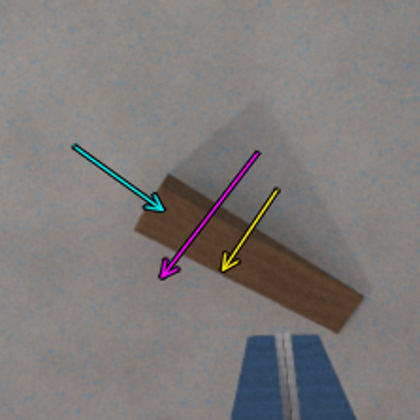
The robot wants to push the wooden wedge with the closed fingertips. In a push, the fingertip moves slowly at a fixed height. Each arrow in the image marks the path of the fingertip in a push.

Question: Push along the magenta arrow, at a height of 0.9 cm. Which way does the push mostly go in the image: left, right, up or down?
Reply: down

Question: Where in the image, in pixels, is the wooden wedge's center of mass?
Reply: [227, 244]

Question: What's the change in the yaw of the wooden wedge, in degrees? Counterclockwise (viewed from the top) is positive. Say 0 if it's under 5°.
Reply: 46
